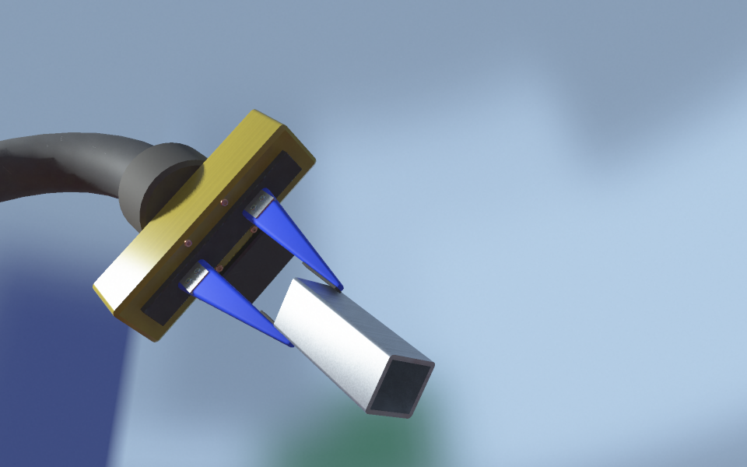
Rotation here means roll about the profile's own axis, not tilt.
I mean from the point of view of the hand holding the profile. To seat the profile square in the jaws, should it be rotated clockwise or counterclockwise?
counterclockwise
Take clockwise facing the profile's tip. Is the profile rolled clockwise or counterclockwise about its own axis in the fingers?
counterclockwise
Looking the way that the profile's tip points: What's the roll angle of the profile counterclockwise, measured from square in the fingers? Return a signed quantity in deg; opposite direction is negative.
-22
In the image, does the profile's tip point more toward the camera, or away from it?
toward
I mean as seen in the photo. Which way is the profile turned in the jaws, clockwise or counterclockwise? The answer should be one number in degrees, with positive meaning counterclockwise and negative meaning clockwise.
22
